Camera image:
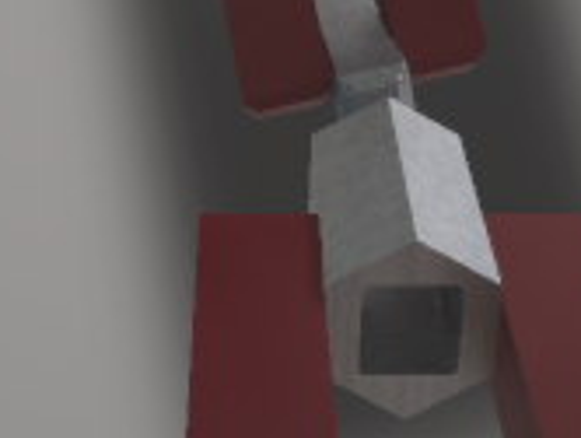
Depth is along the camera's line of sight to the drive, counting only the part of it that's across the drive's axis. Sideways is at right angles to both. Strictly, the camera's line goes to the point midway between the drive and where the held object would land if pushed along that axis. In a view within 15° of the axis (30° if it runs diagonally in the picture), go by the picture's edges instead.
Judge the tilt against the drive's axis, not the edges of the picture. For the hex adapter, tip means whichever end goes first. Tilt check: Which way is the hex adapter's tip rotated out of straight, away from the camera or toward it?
The tip is rotated 5° toward the camera.
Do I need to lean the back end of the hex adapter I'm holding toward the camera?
Yes.
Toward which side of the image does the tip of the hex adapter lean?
Right
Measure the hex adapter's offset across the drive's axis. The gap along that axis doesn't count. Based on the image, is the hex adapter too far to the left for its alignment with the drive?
Yes
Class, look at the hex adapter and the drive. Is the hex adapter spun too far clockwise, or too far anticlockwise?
clockwise
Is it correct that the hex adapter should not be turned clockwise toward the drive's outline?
Yes
